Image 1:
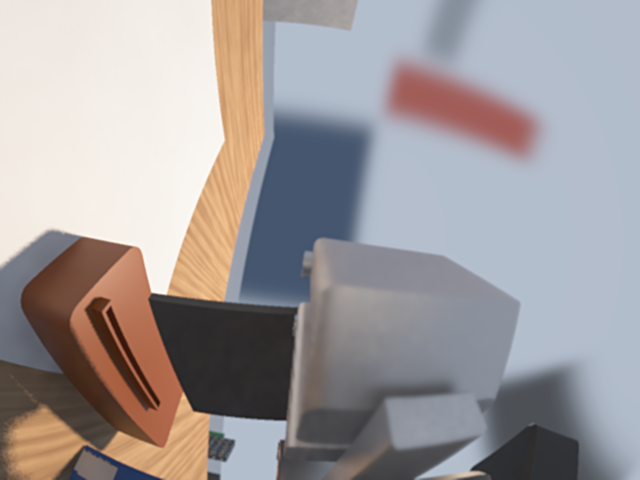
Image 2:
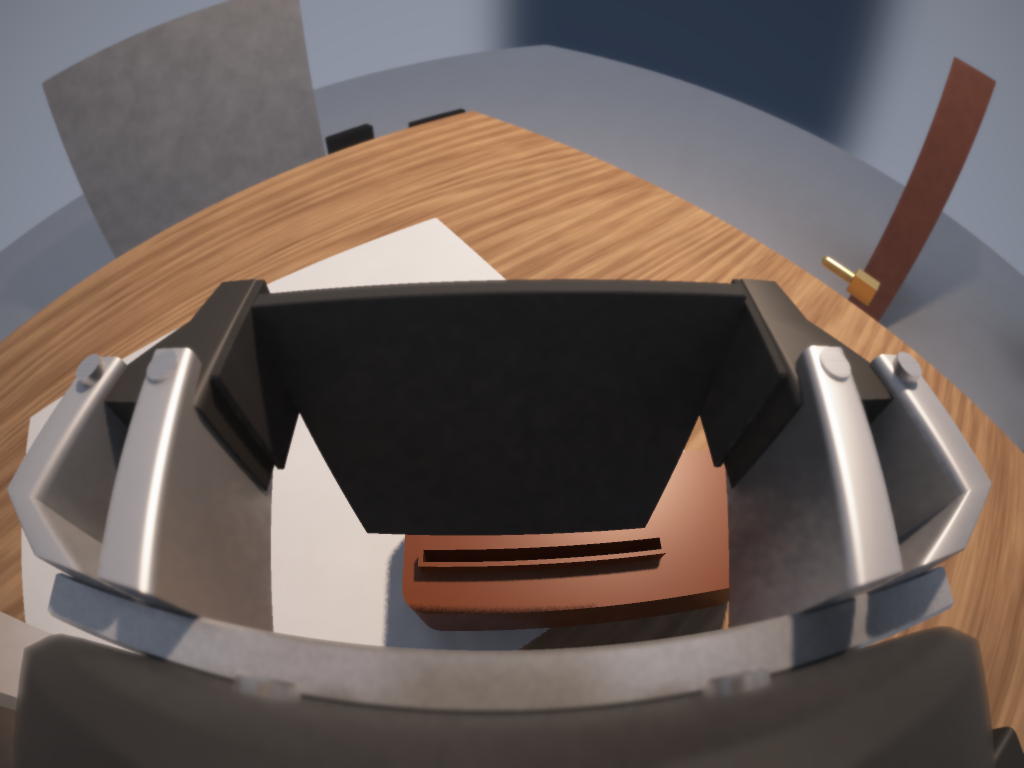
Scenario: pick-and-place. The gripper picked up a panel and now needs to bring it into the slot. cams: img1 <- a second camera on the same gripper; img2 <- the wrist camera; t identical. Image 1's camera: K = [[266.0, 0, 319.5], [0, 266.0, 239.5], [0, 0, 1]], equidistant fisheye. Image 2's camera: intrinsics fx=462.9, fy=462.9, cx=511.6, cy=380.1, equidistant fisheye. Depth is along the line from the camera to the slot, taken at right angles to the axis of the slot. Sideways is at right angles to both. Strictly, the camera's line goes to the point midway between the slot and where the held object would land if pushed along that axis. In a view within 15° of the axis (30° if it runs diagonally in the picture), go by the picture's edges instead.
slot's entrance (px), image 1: [137, 368]
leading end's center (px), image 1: [174, 367]
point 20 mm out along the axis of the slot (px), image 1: [180, 381]
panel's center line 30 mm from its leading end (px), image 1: [258, 378]
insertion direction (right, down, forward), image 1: [-0.99, -0.13, -0.08]
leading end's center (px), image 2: [505, 529]
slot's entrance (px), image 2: [545, 553]
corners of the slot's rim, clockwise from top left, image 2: [423, 549], [659, 537], [661, 549], [422, 562]
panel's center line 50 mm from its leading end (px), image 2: [499, 379]
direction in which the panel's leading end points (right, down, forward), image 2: [0.01, 0.69, 0.72]
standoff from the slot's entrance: 20 mm
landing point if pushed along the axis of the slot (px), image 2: [505, 556]
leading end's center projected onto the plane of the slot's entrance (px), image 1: [127, 352]
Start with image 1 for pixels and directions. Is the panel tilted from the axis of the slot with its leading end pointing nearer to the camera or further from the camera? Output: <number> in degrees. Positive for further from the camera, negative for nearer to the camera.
-1
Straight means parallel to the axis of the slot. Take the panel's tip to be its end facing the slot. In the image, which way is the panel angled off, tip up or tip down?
Tip down
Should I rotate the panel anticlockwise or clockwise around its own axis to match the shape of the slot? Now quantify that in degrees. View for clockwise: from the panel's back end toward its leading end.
anticlockwise, 1°
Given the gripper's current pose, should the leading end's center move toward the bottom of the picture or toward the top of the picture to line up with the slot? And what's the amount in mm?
down, 5 mm
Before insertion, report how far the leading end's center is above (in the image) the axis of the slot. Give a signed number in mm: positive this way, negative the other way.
5
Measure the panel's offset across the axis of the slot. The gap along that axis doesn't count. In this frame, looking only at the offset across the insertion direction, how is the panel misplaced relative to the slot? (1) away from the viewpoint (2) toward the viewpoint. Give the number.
2
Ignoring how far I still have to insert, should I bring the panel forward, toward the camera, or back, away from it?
I should bring it back.
